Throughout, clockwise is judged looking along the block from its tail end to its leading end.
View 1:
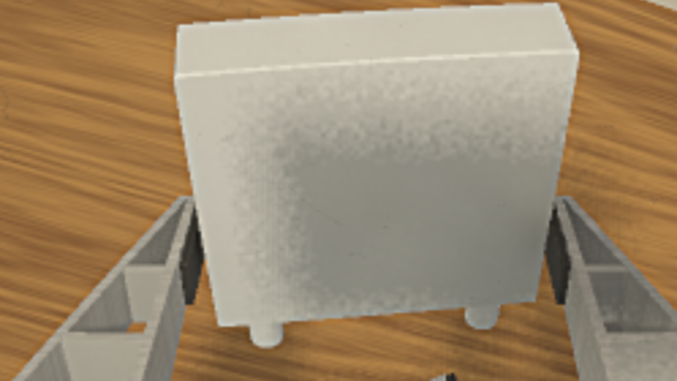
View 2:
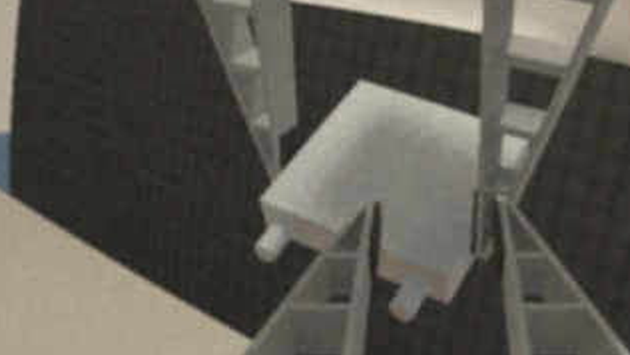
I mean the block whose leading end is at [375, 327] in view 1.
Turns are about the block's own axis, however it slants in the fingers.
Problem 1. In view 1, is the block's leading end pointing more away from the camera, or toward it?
Away
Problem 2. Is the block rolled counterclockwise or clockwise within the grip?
Counterclockwise
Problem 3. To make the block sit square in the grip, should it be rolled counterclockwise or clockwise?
Clockwise
